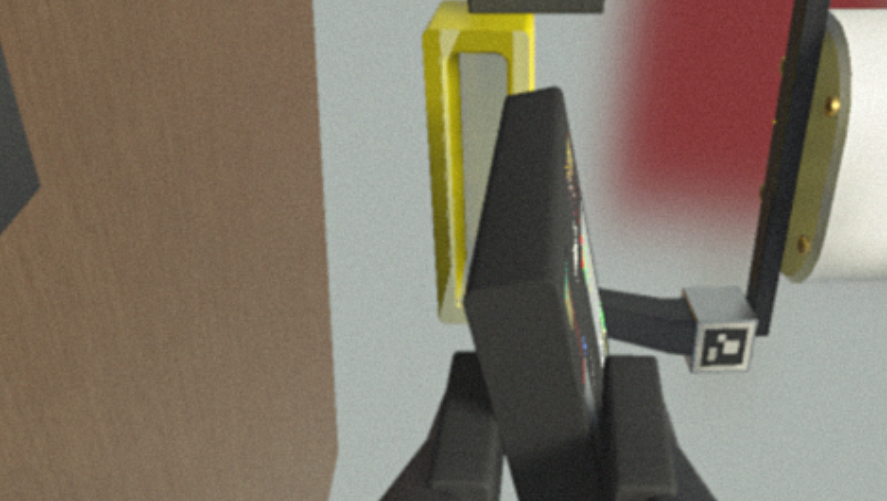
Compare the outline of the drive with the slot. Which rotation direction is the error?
Counterclockwise
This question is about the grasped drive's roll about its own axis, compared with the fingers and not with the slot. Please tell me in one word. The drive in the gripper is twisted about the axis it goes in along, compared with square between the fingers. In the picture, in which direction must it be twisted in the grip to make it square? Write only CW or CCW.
CW
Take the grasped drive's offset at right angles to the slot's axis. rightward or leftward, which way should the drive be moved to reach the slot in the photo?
leftward
